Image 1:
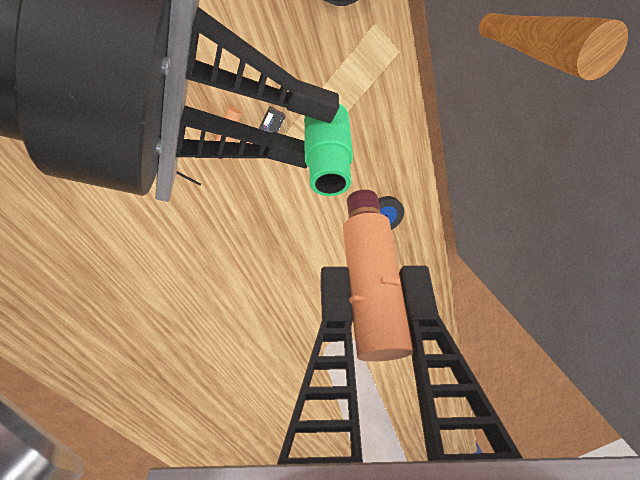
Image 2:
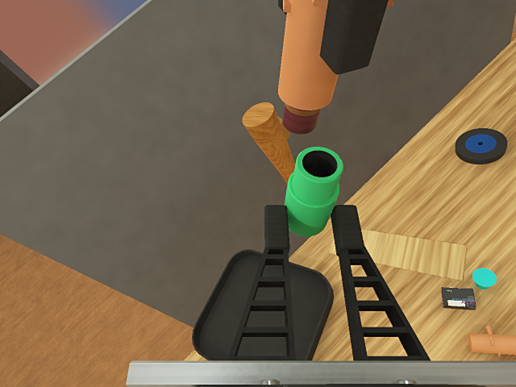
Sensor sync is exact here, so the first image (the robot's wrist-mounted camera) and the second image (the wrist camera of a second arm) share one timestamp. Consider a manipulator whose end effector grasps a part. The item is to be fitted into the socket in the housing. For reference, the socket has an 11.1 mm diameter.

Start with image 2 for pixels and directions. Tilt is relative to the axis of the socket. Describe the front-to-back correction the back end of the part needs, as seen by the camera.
Leaning toward the camera
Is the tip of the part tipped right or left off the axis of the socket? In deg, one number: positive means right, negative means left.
-1
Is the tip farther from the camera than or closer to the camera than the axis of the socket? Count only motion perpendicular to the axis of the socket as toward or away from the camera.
farther
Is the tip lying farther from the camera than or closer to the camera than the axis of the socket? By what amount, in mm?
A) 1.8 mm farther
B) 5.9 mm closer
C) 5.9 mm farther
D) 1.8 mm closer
C
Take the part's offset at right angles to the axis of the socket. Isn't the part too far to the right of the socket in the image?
No
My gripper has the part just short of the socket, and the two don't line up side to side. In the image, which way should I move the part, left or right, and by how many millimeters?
Right, 8.9 mm
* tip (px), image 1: [361, 198]
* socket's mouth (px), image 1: [330, 183]
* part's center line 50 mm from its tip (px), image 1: [383, 347]
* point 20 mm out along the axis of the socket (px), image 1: [333, 230]
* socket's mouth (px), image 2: [319, 163]
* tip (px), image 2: [299, 123]
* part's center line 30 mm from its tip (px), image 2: [319, 20]
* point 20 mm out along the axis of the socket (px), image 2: [333, 114]
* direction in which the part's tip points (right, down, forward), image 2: [-0.03, 0.60, 0.80]
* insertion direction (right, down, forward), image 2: [0.00, 0.56, 0.83]
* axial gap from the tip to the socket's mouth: 9.6 mm
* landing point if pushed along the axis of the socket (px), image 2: [295, 144]
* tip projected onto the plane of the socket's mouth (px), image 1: [359, 176]
